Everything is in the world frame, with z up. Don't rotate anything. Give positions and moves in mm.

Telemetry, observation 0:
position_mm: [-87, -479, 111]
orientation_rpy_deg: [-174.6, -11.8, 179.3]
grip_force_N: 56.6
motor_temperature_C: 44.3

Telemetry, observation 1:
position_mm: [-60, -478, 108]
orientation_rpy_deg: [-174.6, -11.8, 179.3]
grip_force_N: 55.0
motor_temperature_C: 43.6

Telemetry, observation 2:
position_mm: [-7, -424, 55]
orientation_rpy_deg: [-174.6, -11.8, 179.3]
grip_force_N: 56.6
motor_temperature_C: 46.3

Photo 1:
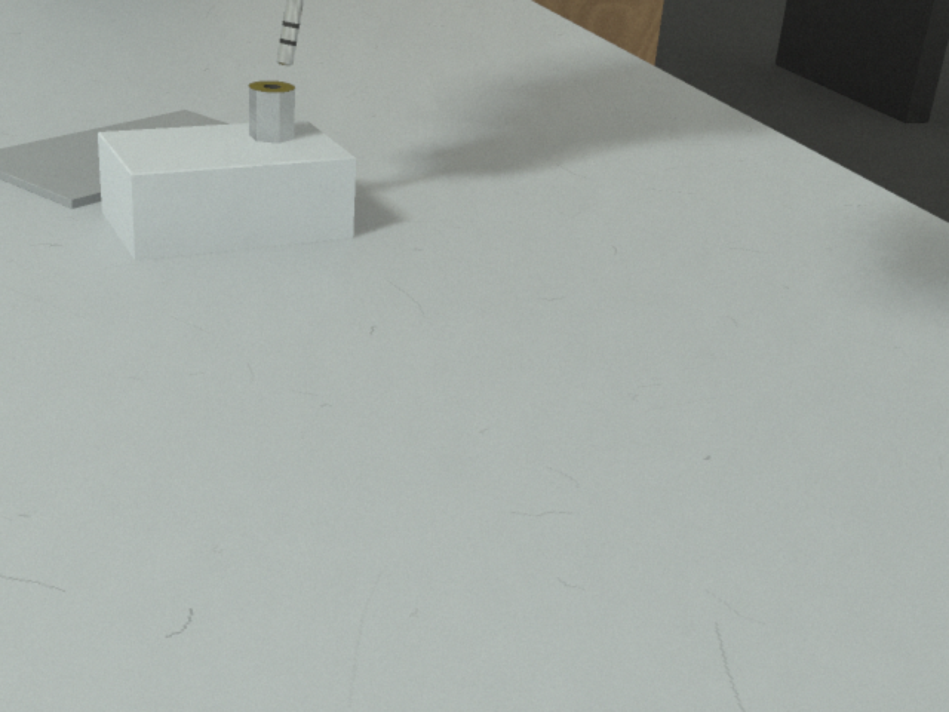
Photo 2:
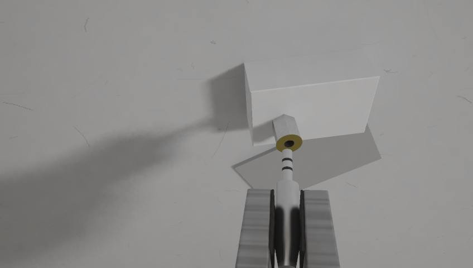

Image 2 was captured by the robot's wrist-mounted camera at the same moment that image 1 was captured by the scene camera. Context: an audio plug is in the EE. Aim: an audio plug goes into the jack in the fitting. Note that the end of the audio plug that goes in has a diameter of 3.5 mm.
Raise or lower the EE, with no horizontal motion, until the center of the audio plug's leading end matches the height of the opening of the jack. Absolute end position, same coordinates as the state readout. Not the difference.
[-7, -424, 50]

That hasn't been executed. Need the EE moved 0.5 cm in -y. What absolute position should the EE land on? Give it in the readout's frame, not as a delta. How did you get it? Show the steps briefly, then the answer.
Now at [-7, -424, 55]
Move by [0, -5, 0]
x: -7 + 0 = -7
y: -424 - 5 = -429
z: 55 + 0 = 55
=> [-7, -429, 55]

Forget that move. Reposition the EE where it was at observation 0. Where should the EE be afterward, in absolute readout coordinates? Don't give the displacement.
[-87, -479, 111]
